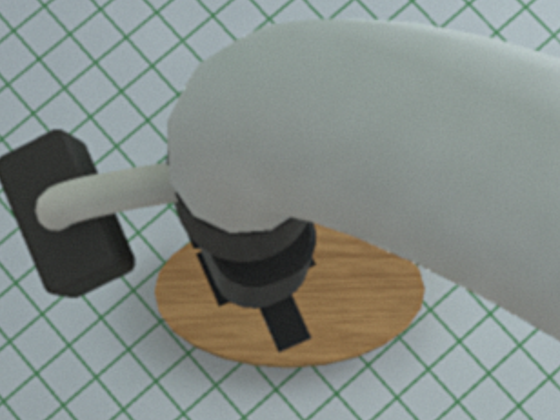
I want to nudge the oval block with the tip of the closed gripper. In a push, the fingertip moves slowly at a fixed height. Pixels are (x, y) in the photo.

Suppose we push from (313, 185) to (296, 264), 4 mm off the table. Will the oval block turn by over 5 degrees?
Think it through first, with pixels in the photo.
In the photo, it goes mostly down.
The center of mass is at (288, 292).
The push's line passes through the center of mass.
Pushing down, through the center of mass, slides it with almost no turn.
Answer: No.
